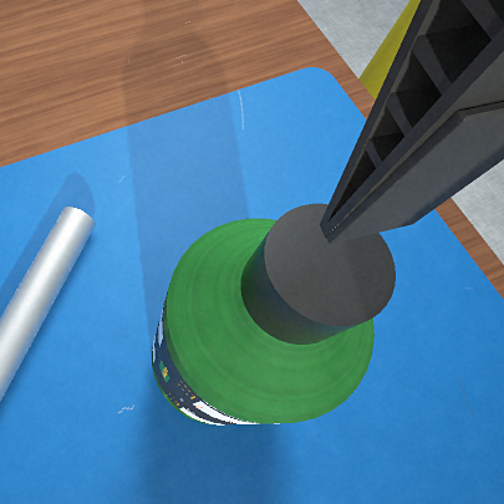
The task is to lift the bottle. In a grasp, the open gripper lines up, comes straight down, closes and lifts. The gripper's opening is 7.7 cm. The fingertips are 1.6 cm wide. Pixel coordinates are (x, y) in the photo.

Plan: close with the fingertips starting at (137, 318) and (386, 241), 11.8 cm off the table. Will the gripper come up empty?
No.
